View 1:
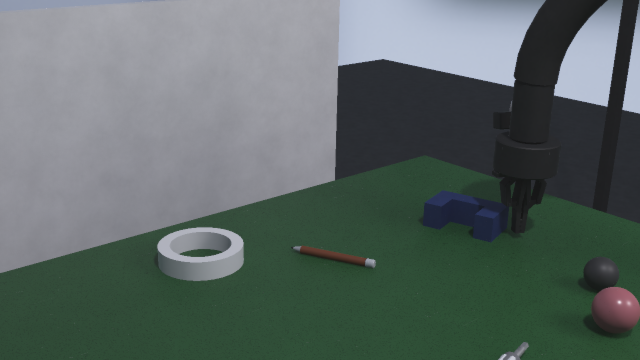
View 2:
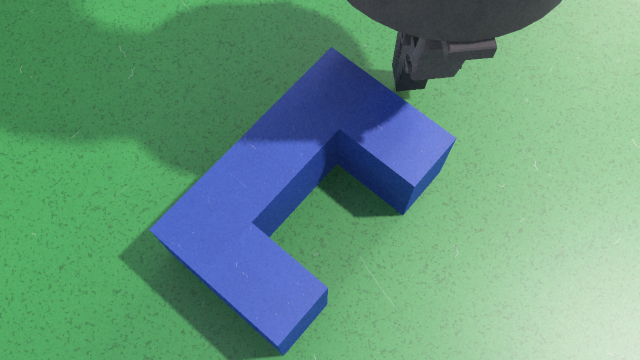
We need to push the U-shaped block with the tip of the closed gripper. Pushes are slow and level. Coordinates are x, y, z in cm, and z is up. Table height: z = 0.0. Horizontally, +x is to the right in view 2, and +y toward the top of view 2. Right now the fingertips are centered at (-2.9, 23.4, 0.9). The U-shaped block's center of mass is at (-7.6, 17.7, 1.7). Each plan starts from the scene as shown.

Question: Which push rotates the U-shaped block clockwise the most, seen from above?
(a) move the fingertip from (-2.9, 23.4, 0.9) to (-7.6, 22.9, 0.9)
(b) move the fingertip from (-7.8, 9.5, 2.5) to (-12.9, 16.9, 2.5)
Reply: (b)

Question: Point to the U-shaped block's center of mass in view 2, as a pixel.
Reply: (298, 190)
